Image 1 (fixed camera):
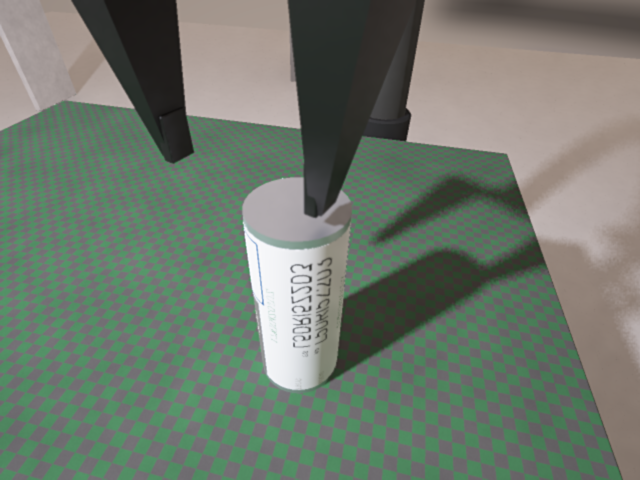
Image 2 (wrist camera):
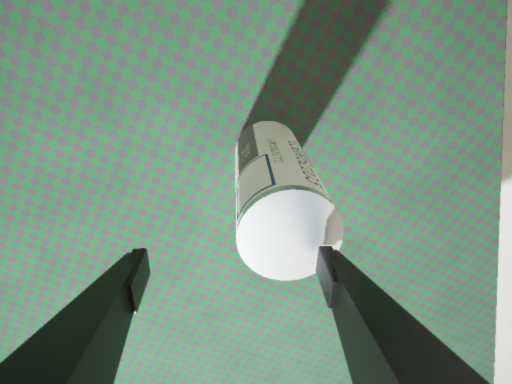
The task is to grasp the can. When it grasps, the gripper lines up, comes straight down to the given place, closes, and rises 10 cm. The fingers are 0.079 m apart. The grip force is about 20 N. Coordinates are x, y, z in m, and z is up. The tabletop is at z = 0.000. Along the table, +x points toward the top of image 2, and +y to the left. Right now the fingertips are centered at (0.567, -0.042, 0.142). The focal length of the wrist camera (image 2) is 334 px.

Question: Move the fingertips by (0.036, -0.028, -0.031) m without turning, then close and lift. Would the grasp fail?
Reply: Yes

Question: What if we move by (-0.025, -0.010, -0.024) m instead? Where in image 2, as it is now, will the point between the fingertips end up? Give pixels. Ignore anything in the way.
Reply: (252, 268)

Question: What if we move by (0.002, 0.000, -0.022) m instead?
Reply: (234, 230)

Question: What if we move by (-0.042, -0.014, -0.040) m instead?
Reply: (258, 274)

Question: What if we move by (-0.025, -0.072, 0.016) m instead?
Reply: (388, 317)
